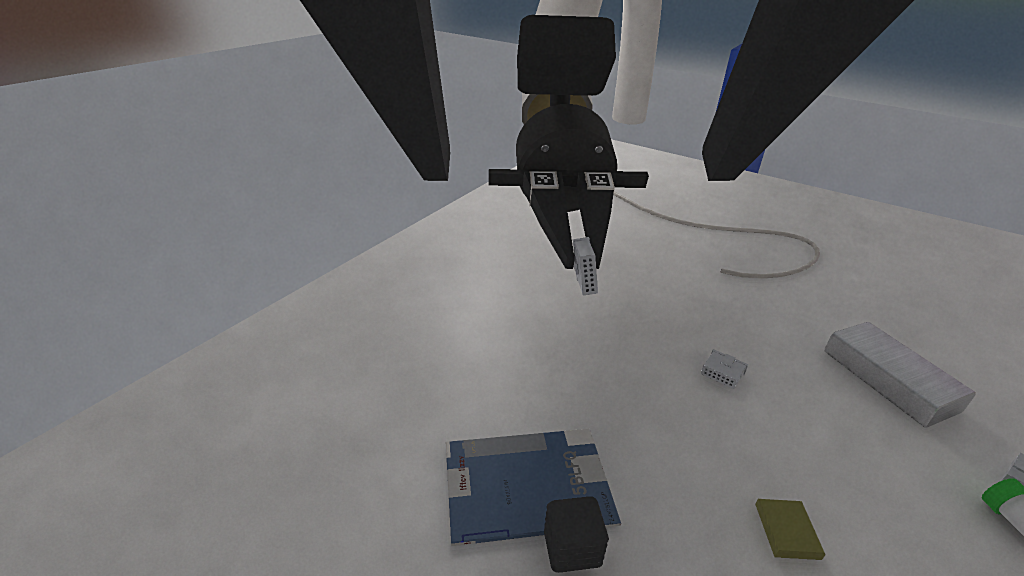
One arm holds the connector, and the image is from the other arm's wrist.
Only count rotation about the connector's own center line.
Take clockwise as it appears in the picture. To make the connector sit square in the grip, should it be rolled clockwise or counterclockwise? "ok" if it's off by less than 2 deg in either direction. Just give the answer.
Clockwise
